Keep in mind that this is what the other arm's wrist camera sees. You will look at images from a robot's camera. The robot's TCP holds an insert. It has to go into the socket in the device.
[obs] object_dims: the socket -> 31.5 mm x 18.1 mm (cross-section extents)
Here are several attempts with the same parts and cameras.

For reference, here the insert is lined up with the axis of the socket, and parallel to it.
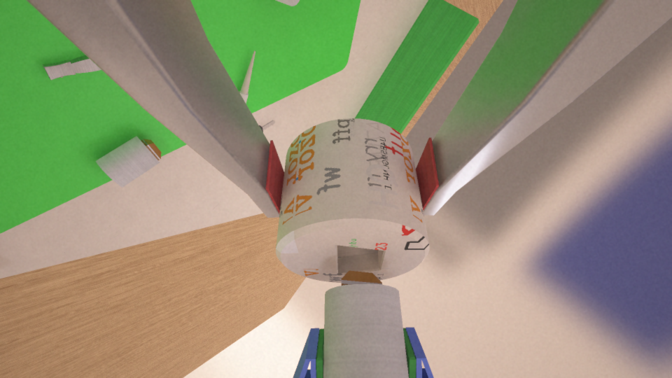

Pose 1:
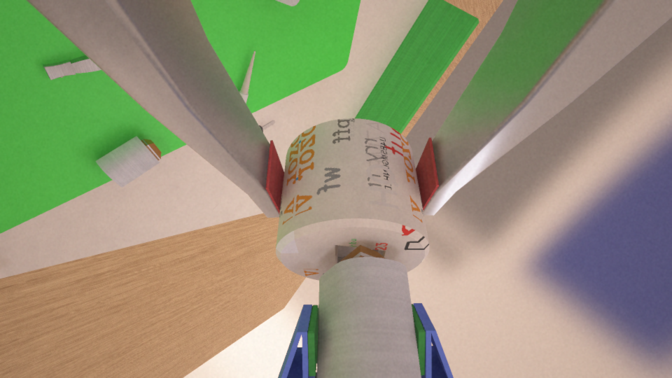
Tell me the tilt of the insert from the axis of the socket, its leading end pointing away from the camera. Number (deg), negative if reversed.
0
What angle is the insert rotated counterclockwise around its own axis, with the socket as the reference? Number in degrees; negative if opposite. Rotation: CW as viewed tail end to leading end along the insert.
-26
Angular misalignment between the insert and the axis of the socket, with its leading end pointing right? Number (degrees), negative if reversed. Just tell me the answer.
0
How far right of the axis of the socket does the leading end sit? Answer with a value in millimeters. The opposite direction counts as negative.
+0.5
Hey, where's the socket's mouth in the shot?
(359, 261)
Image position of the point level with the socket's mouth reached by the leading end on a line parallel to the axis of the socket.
(360, 254)
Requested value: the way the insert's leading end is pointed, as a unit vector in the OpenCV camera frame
[-0.01, -0.82, 0.57]

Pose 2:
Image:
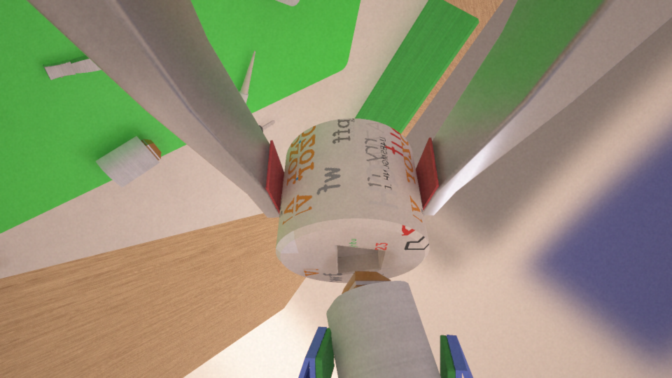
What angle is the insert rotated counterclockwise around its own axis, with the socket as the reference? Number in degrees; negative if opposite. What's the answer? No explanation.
-15
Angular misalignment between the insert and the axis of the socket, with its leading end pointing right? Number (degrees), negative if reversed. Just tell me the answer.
-12
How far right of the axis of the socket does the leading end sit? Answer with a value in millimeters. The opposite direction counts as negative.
+0.2
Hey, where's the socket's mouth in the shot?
(359, 261)
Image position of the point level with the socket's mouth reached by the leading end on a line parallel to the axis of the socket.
(359, 255)
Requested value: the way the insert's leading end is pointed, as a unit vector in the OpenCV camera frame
[-0.21, -0.80, 0.57]

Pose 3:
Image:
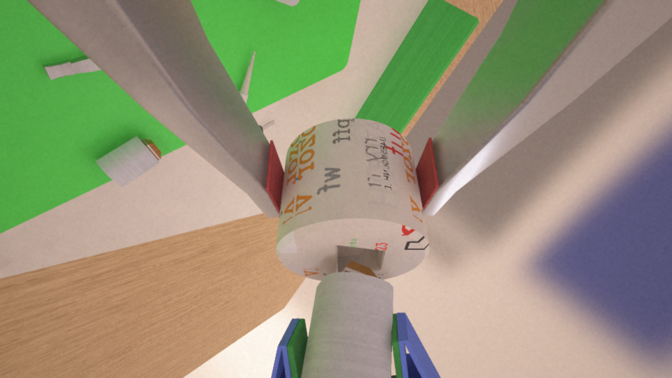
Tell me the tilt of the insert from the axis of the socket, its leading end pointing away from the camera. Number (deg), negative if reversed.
+2
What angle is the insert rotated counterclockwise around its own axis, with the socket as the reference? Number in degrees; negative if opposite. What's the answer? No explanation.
-17
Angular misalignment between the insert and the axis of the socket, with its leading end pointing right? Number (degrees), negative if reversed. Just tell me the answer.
+8
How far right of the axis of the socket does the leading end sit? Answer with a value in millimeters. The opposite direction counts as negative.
-1.9
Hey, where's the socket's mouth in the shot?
(359, 261)
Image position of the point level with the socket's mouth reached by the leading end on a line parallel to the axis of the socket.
(354, 264)
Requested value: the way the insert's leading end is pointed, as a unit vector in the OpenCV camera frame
[0.13, -0.80, 0.59]

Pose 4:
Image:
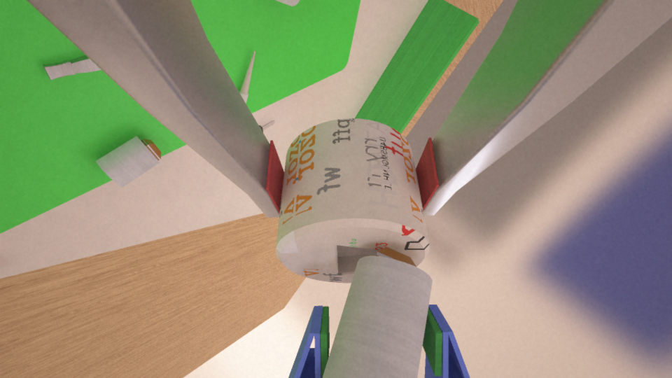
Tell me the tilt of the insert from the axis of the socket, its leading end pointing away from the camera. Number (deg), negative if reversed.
+3
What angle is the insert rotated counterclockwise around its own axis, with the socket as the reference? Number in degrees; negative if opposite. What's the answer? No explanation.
0
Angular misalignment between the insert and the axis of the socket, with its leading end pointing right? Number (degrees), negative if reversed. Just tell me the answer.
+18
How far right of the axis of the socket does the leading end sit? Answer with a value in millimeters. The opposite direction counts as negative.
+14.8
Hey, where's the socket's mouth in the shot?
(359, 261)
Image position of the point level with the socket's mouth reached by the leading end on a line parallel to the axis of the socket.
(396, 255)
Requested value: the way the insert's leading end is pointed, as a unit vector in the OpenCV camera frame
[0.31, -0.78, 0.55]

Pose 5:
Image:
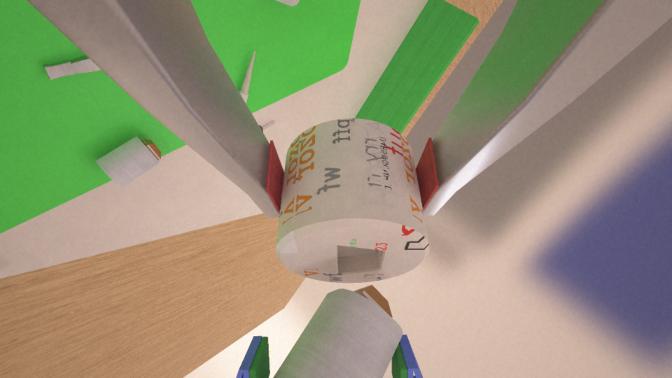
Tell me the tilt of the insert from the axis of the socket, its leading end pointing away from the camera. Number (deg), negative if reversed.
+6
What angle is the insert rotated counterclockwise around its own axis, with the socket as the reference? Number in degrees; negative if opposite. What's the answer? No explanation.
-23
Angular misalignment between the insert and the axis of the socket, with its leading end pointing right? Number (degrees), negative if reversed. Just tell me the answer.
+32
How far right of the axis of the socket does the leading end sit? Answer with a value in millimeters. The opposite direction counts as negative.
+4.4
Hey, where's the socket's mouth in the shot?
(359, 261)
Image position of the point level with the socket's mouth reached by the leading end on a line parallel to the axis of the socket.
(370, 261)
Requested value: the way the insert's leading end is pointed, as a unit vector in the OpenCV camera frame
[0.53, -0.67, 0.52]
